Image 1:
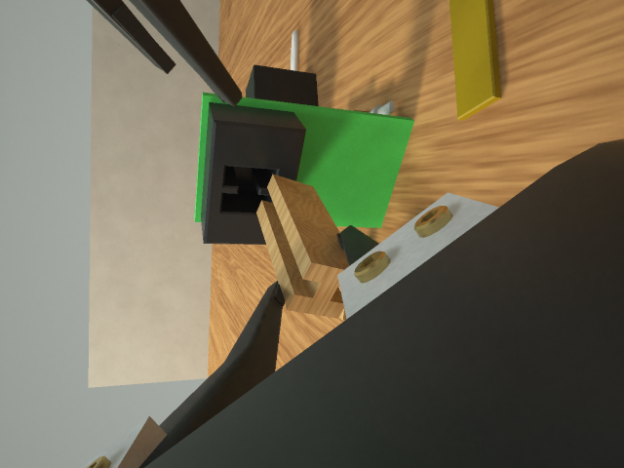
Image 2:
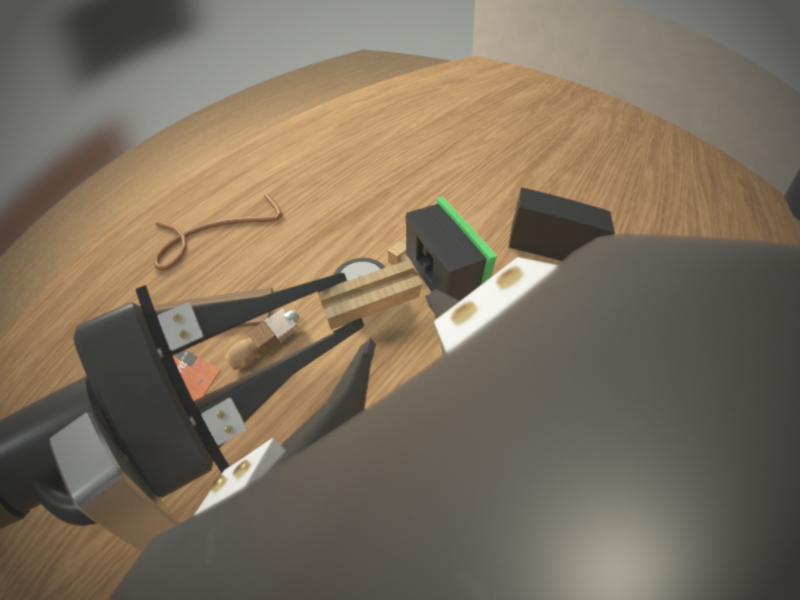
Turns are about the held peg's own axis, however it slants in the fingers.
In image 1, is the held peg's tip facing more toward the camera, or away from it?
away
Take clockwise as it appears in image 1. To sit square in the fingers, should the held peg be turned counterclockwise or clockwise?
clockwise
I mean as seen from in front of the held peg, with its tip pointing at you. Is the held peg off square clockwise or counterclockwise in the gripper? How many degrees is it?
clockwise, 31°
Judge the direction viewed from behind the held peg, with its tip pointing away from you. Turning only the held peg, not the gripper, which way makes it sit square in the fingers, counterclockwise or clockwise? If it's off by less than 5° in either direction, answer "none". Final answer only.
clockwise
